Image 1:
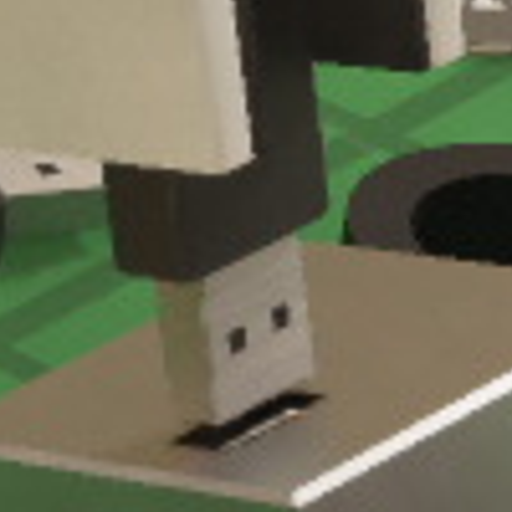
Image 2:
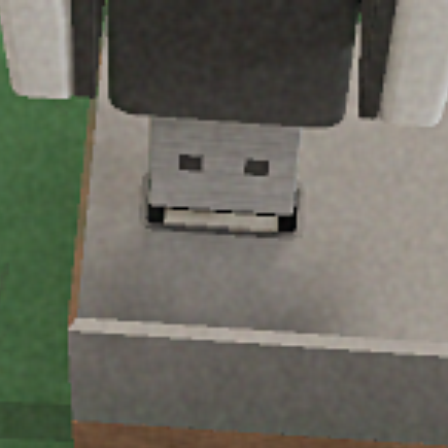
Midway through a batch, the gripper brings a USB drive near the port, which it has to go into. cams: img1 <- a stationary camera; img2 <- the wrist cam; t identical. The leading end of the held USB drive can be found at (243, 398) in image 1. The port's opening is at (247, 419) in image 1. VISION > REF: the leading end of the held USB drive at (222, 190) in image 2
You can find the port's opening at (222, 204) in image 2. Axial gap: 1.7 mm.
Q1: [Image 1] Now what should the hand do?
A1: It's lined up and straight, so slide it straight in.
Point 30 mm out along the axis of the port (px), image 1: (198, 32)
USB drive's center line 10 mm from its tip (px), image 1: (227, 269)
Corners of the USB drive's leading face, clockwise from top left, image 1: (169, 420), (268, 368), (316, 375), (218, 428)
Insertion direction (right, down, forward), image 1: [0.16, 0.96, 0.21]
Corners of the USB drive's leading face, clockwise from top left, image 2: (152, 163), (294, 174), (293, 217), (148, 206)
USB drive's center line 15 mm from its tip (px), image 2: (230, 59)
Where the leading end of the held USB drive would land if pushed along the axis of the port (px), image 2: (221, 204)
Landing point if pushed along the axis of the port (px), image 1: (246, 420)
